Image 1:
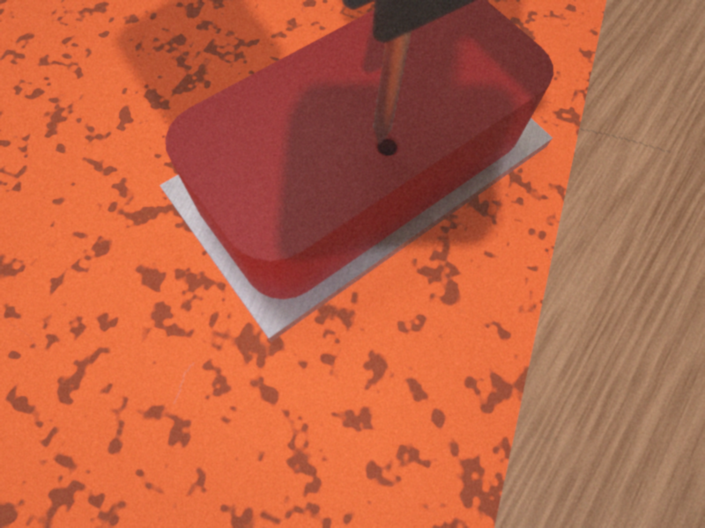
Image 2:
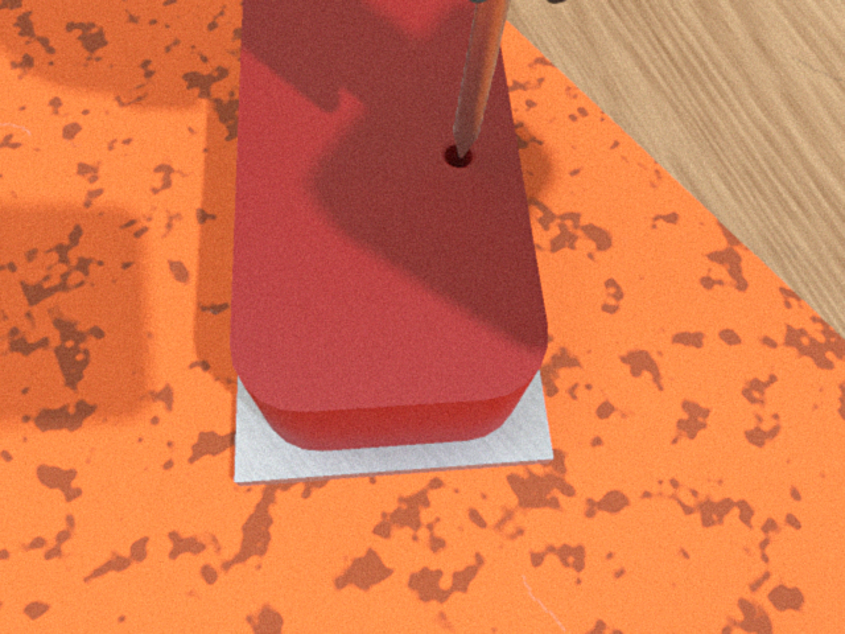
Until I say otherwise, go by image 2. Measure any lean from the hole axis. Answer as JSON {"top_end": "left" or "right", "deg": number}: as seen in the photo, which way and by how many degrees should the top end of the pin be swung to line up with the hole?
{"top_end": "left", "deg": 2}

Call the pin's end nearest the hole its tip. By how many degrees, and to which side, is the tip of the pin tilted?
2° to the left

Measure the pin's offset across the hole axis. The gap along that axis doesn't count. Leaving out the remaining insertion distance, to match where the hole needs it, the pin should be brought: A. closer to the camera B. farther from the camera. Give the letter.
B

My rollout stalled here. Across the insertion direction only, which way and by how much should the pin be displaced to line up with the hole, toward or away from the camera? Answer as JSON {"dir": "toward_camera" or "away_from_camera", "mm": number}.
{"dir": "away_from_camera", "mm": 2.4}

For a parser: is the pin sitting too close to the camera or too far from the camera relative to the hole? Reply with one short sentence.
It is too close to the camera.
